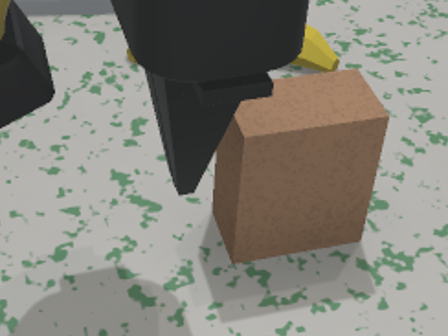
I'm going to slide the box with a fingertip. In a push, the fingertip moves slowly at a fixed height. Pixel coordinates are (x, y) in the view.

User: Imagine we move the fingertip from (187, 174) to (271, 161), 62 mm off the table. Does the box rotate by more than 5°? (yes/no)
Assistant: yes
